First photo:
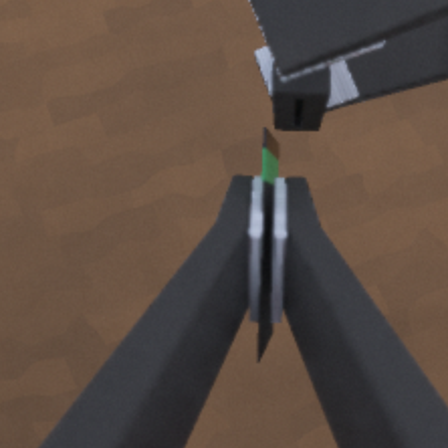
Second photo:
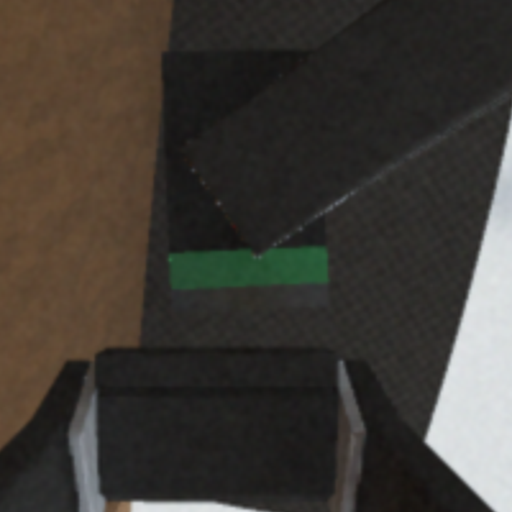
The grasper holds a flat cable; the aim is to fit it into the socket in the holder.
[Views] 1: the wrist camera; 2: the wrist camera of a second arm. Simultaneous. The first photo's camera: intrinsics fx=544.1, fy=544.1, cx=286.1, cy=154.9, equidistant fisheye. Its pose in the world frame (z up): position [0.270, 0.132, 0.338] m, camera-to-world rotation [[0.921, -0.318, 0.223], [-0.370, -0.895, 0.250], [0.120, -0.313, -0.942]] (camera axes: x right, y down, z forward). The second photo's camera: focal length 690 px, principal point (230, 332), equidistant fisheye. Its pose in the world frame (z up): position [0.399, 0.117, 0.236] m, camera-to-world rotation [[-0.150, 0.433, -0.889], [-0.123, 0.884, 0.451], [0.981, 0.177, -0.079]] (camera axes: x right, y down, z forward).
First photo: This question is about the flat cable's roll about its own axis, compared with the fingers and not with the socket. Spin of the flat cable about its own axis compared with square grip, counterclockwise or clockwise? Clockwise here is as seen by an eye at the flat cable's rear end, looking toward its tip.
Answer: counterclockwise
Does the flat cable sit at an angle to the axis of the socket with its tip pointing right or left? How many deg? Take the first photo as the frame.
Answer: 0°
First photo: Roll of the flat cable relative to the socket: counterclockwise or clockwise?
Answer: counterclockwise
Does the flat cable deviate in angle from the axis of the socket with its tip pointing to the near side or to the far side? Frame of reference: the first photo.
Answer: near side
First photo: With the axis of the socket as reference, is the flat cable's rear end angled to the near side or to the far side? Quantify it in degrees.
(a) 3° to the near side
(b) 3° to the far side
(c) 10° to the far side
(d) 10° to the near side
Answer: b
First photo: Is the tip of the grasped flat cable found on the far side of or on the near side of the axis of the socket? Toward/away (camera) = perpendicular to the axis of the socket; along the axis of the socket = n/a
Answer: near side
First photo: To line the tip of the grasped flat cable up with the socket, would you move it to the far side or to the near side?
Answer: far side
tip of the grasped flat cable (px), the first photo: (272, 136)
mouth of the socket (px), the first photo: (298, 115)
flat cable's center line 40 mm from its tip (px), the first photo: (266, 324)
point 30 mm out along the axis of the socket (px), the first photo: (295, 249)
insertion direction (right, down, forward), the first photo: [0.03, -0.99, 0.15]
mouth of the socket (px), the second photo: (217, 350)
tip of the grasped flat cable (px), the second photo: (251, 309)
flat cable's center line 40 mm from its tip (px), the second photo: (239, 76)
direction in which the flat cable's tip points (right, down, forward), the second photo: [0.05, 1.00, 0.06]
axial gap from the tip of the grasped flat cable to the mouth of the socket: 6.2 mm
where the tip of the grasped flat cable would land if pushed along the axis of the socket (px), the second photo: (251, 347)
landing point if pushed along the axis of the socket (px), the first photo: (273, 108)
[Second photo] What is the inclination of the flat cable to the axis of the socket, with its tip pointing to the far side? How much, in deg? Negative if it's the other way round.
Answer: 0
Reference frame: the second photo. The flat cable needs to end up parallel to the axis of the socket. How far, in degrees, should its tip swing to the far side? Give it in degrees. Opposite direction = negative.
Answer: 0
